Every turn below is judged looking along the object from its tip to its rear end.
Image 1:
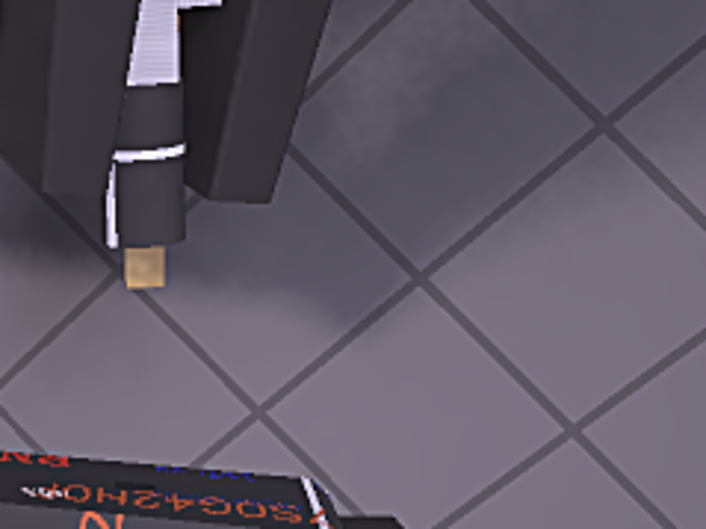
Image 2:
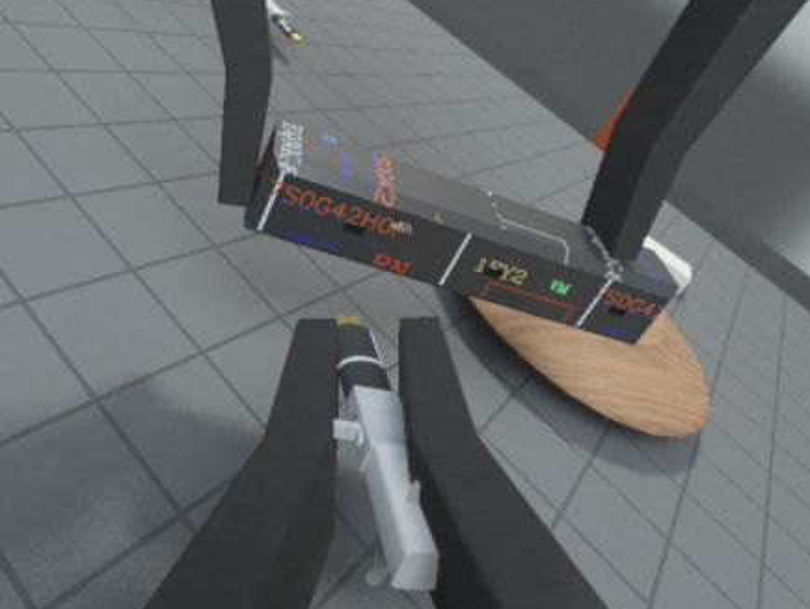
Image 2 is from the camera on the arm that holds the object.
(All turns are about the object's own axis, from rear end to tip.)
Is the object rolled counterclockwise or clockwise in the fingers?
Counterclockwise

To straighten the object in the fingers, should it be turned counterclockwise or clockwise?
Clockwise
